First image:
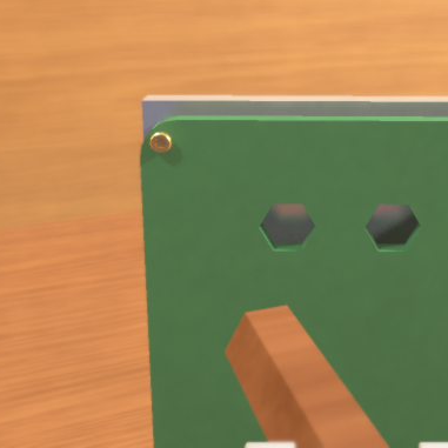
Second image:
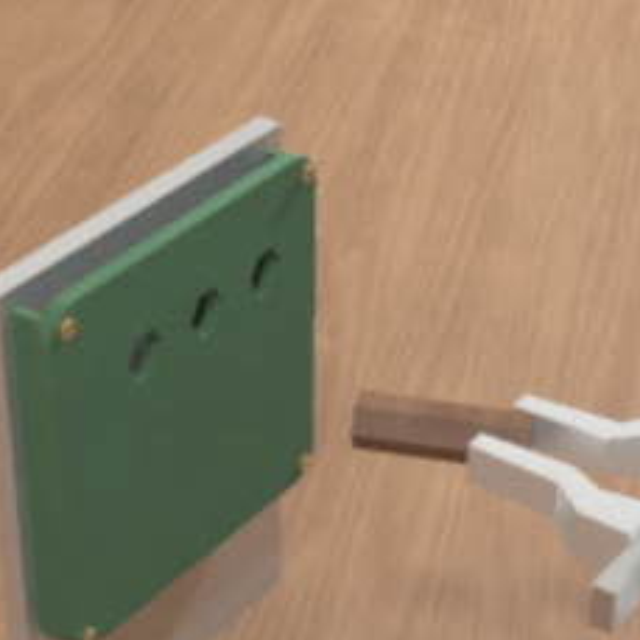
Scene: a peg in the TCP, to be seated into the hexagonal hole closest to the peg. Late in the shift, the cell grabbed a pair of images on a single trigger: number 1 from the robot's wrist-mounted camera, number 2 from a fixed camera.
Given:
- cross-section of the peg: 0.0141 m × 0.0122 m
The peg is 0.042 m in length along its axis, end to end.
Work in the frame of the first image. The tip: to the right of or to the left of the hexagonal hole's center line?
left

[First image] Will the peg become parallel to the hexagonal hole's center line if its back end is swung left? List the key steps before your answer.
Tip at (266, 343)
20 mm back along its center line: (308, 413)
If it were straight, that would be at (255, 418)
The difference has a component of 52.5 px right
At about 7.24 px/mm, that's 52.5 / 7.24 = 7.3 mm
Its back end leans asin(7.3 / 20) = 21° that way, so its tip points left
Answer: yes

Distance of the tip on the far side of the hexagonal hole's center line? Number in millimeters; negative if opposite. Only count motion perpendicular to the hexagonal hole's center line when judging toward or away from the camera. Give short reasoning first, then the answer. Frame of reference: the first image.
The first image: tip at (266, 343), hexagonal hole at (287, 227)
The second image: tip at (356, 419), hexagonal hole at (146, 355)
Let g be the gap along the axis, d the offset away from the first image's camera, and s the offset to the right in the first image
s ≈ -0.9 mm
In the first image it looks 18.9 mm out along the axis: 0.36 g + 0.93 d + 0.01 s = 18.9
In the second image it looks 52.1 mm out along the axis: 0.84 g + 0.26 d + 0.47 s = 52.1
Solving: g = 63.9 mm, d = -4.4 mm
Answer: -4.4
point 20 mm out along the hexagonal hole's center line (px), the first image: (283, 260)
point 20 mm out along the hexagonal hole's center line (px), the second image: (210, 379)
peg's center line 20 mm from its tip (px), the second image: (438, 430)
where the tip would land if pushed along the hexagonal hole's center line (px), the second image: (144, 340)
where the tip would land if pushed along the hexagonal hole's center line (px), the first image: (286, 211)
